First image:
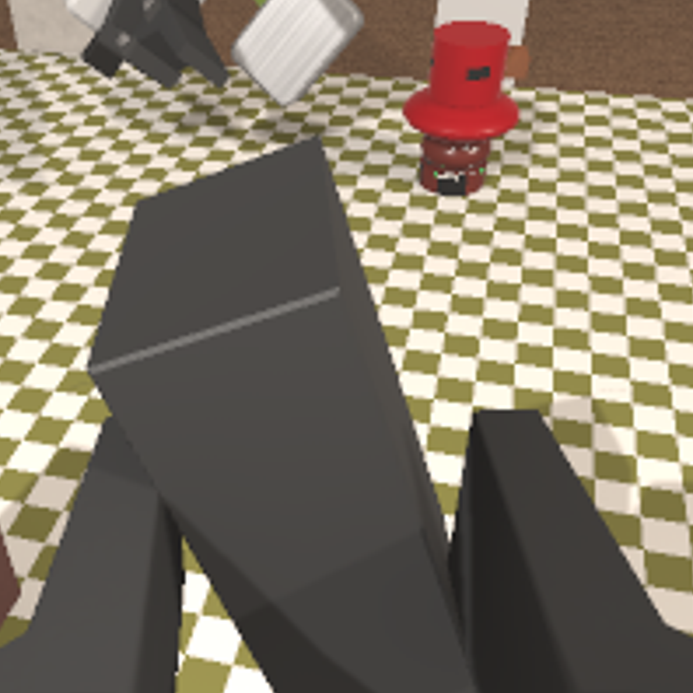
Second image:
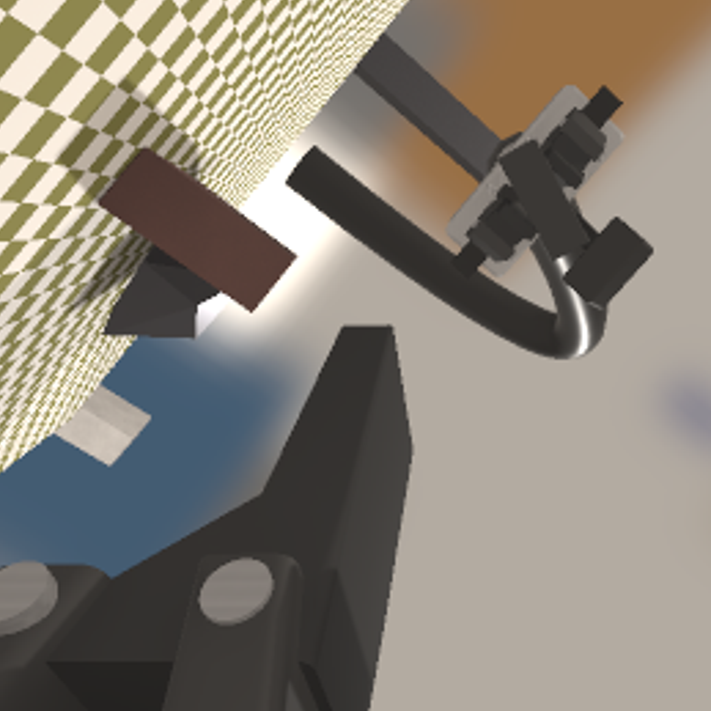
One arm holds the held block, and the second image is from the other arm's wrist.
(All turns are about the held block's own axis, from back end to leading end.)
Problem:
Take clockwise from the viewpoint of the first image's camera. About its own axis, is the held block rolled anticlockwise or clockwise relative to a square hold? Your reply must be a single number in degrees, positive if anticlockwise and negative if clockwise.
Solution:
19
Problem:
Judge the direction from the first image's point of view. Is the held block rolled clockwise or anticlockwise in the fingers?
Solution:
Anticlockwise
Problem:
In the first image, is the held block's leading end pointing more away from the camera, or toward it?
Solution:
Away
